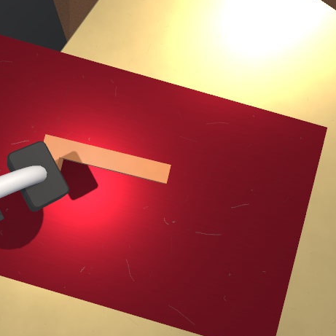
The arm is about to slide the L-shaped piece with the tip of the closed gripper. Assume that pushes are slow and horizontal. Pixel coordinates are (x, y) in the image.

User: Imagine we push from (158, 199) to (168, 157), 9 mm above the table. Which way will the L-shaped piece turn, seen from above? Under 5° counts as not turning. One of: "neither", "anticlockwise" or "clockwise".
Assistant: anticlockwise
